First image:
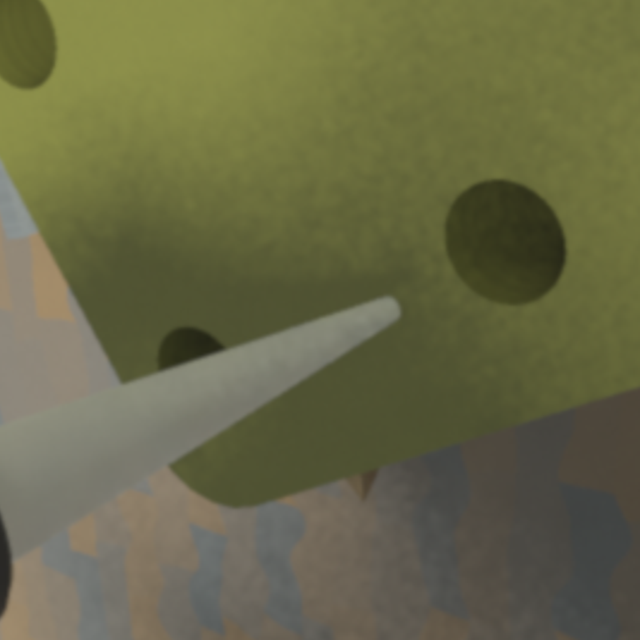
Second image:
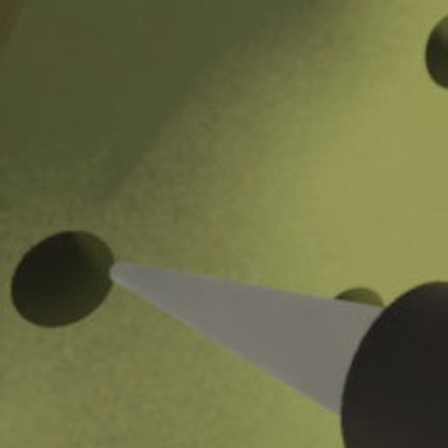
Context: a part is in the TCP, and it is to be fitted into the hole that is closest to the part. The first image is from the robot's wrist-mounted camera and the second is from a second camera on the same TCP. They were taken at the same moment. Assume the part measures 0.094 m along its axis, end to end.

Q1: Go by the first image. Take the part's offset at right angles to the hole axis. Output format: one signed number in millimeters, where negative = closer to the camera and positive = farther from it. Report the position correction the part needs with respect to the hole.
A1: -5
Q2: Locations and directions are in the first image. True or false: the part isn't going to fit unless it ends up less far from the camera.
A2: True
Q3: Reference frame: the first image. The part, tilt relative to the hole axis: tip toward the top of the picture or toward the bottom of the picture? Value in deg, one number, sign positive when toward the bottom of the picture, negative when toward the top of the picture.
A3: 6.7
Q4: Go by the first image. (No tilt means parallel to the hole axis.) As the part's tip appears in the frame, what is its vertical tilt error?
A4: Tip tilted down
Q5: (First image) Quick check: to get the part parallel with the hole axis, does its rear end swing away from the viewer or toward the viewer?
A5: toward
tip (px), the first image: x=390, y=309
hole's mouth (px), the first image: x=503, y=243
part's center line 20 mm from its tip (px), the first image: x=222, y=388
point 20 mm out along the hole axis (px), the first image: x=375, y=329
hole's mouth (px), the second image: x=64, y=279
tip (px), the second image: x=119, y=271
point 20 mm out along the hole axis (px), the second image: x=133, y=341
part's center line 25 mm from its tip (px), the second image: x=254, y=321
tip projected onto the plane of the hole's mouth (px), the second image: x=81, y=239
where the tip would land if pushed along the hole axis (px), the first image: x=460, y=261
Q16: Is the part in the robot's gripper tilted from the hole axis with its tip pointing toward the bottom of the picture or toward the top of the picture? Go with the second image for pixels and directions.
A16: down
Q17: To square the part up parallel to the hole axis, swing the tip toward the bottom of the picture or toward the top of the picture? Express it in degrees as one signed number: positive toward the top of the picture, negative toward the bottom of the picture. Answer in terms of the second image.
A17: 4.6
